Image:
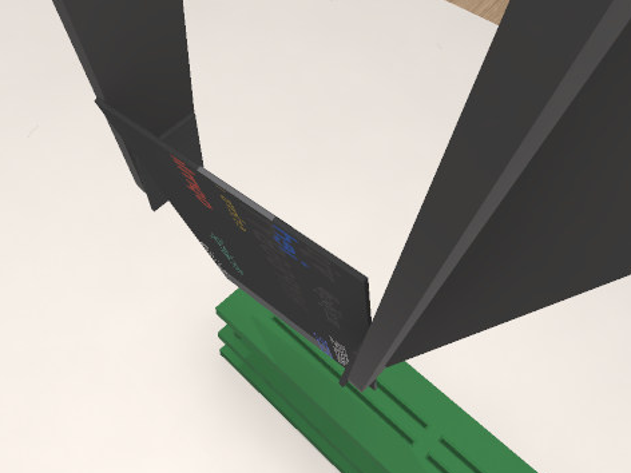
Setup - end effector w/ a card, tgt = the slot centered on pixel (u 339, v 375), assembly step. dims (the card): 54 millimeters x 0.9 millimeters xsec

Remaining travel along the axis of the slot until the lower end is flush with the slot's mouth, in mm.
12.9 mm

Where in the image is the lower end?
[297, 329]

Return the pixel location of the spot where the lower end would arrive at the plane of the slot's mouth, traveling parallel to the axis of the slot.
[293, 347]

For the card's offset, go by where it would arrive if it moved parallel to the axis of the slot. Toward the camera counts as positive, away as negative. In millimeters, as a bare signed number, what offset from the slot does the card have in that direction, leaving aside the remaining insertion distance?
-4.1

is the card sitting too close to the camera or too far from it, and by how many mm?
too far from the camera, 4.1 mm

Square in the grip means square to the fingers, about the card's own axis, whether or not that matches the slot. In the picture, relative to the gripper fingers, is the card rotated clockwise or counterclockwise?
It's rotated counterclockwise.

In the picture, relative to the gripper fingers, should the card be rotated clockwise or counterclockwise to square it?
It should be rotated clockwise.

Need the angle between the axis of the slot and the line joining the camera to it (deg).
22

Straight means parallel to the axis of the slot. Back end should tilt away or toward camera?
away

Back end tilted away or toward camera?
toward

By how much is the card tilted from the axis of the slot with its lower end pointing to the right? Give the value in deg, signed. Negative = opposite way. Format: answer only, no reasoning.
9

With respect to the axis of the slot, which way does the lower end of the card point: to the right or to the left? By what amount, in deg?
9 degrees right

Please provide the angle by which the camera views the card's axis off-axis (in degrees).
17

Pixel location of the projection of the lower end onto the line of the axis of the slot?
[346, 359]

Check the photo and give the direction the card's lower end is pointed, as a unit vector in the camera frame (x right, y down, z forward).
[0.19, 0.39, 0.90]

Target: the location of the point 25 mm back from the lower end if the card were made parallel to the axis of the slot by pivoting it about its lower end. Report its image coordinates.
[305, 287]

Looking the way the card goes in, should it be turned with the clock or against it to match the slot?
With it

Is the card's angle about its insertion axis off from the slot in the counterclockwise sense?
Yes.

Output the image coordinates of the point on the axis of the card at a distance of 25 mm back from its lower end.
[282, 303]
